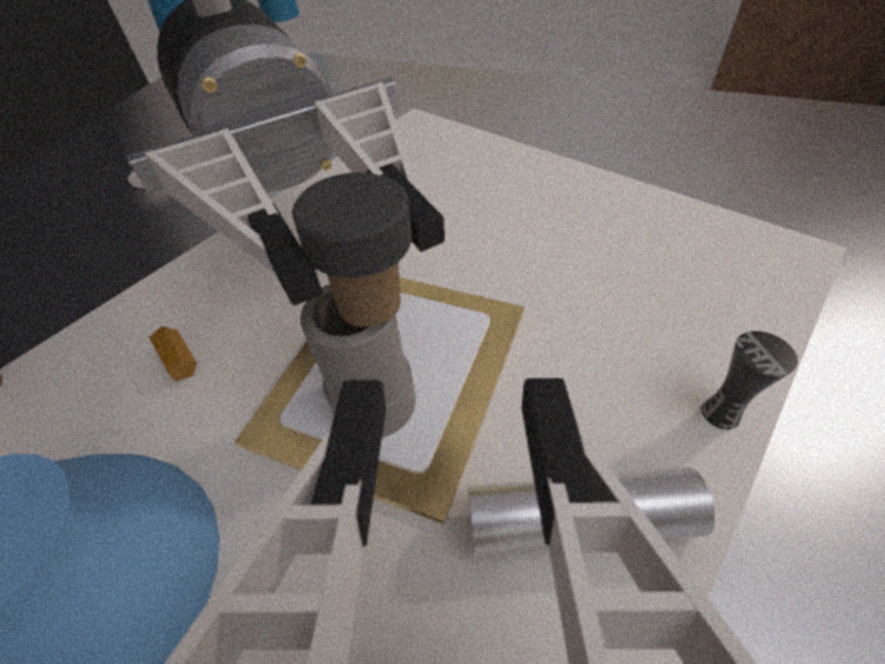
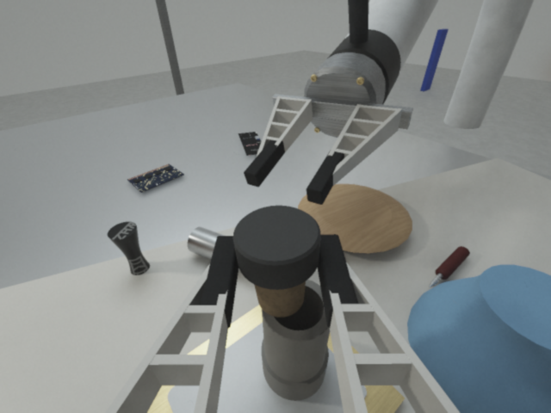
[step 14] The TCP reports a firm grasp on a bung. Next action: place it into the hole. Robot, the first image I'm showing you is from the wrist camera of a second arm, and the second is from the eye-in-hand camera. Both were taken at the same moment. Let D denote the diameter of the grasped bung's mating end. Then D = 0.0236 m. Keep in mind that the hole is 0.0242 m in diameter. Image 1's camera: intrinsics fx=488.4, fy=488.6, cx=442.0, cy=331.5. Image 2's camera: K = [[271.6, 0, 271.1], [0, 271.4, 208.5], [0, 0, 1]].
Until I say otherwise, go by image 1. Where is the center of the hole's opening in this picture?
(347,310)
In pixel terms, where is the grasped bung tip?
(369,303)
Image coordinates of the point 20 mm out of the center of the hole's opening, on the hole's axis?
(334,267)
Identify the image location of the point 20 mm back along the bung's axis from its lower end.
(361,259)
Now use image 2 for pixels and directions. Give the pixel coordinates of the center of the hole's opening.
(297,305)
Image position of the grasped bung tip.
(280,295)
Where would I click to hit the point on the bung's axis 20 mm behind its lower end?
(278,267)
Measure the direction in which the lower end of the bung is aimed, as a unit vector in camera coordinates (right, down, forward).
[0.06, 0.80, 0.60]
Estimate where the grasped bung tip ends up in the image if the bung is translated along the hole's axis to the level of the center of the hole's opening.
(280,298)
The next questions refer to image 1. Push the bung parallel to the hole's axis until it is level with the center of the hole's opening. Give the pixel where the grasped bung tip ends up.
(370,307)
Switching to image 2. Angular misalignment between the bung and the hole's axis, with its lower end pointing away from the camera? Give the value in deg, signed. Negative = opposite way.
0
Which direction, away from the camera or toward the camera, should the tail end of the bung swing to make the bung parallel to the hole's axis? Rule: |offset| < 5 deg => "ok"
ok
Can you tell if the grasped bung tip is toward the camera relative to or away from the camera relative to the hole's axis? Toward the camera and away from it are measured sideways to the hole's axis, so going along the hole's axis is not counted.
Away
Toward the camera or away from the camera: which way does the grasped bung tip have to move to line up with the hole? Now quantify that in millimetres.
3.2 mm toward
